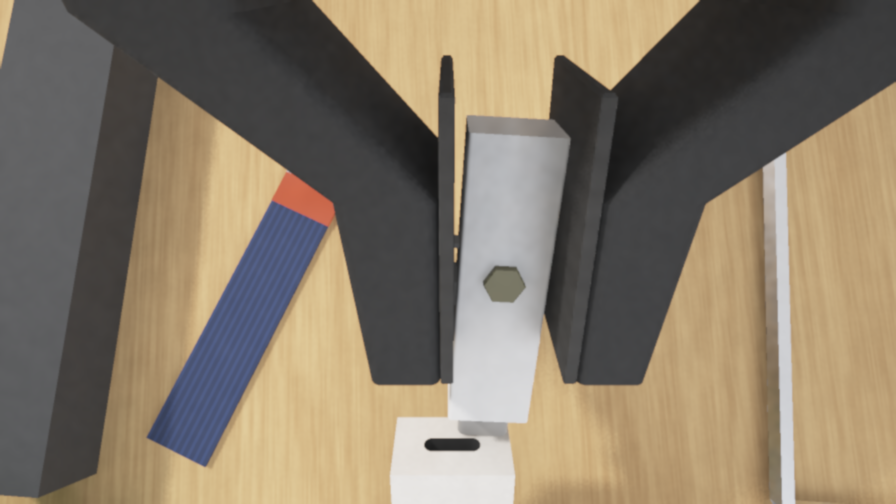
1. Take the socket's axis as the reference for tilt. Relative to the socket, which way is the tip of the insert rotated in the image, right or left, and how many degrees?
Left, 3.3 degrees
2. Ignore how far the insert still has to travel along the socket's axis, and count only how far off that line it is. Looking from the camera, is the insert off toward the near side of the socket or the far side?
Far side
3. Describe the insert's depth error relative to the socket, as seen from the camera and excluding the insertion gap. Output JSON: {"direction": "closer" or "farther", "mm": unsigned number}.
{"direction": "farther", "mm": 2.2}
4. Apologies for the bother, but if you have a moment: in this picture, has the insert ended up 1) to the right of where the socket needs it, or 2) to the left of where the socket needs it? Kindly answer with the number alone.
1
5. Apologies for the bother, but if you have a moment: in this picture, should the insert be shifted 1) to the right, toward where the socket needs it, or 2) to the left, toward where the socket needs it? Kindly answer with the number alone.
2
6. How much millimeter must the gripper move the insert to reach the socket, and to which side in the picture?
3.7 mm to the left
